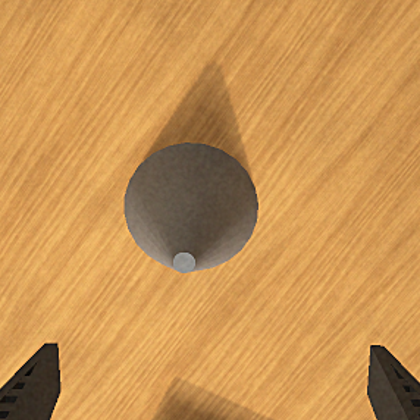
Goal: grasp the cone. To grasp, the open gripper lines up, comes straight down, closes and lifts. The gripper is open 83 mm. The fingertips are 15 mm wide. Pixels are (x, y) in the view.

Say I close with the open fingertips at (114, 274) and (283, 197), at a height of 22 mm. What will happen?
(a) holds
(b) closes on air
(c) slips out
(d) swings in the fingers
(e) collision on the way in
a
